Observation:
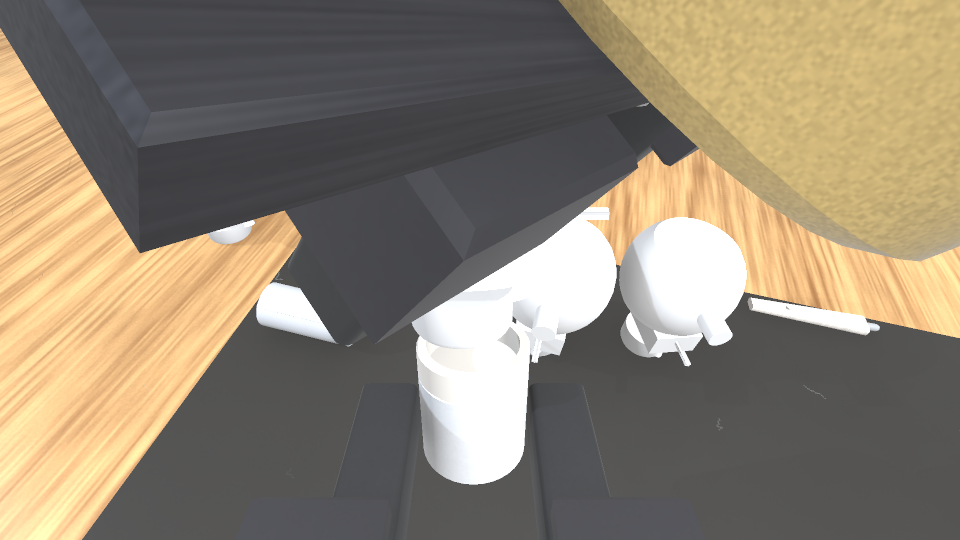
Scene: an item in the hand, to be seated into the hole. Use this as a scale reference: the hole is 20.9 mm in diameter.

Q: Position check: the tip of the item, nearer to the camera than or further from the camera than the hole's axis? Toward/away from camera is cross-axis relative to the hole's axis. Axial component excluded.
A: Nearer
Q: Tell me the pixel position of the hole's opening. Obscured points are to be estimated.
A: (473, 341)
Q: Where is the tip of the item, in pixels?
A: (462, 320)
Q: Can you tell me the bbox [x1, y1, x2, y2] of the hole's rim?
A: [426, 316, 520, 371]
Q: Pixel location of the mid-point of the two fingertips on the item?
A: (456, 239)
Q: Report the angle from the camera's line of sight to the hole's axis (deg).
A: 54 degrees
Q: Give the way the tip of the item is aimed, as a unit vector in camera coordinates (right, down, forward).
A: [0.00, 0.89, 0.45]
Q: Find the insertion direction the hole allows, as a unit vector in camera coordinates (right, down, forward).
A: [0.00, 0.89, 0.45]
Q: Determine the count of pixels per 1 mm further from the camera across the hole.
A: 2.7
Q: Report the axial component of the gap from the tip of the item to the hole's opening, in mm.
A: 10 mm
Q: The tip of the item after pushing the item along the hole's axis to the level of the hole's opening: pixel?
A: (463, 361)
